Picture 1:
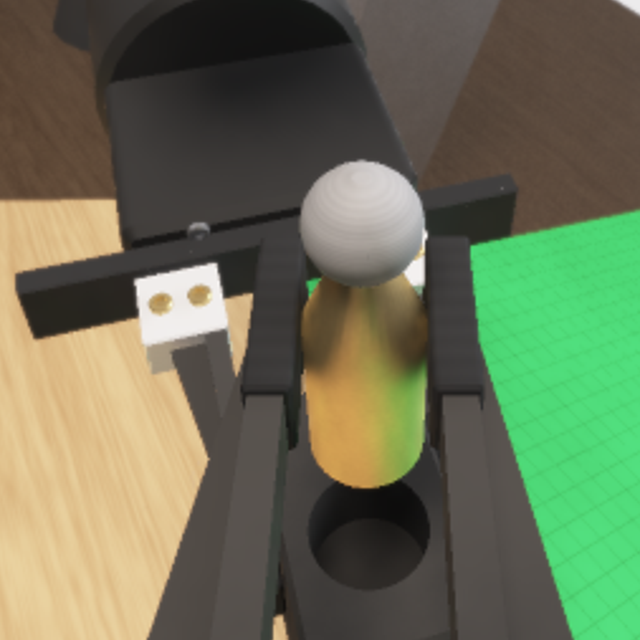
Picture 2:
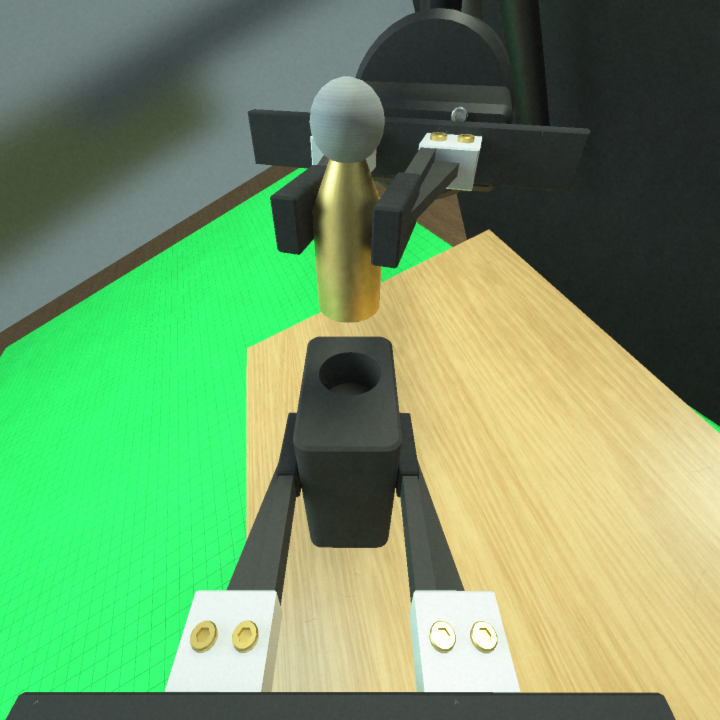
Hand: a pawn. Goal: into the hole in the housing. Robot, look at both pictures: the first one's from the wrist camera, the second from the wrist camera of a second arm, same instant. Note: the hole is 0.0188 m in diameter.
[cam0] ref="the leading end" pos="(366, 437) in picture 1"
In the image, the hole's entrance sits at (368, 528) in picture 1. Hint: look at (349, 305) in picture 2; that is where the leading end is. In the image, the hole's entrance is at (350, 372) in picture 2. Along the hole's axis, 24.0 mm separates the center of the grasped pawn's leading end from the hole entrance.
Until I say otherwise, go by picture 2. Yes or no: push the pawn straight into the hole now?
Yes. It's lined up and straight, so guide it straight in.
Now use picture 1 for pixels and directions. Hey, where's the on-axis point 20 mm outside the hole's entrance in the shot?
(367, 453)
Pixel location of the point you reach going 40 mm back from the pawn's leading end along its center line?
(362, 231)
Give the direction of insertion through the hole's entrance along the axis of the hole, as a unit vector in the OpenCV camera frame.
[0.01, 0.80, 0.60]
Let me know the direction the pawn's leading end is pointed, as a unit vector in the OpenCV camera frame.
[0.01, 0.80, 0.60]
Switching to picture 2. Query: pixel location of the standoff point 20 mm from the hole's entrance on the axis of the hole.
(349, 318)
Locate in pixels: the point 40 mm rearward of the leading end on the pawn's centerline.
(347, 129)
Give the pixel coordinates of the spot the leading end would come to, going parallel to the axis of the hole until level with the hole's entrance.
(350, 372)
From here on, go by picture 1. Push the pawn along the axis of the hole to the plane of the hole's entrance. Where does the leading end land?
(368, 528)
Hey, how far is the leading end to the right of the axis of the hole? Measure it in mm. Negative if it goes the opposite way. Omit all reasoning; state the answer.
0
